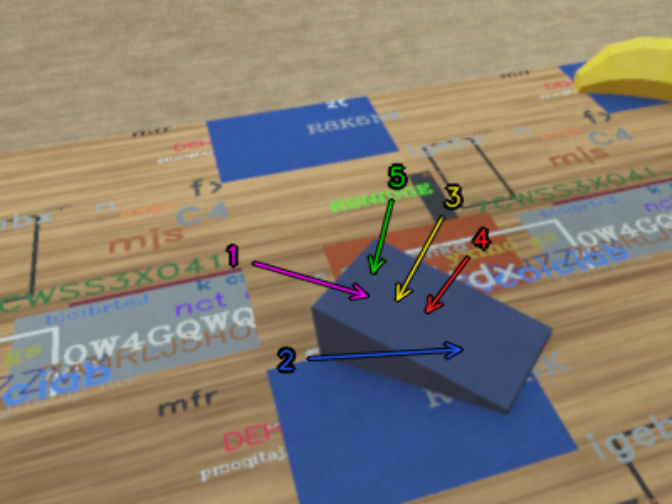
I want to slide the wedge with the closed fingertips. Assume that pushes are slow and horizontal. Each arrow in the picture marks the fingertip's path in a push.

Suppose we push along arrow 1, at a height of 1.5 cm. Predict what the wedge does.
It slides along with almost no turn.
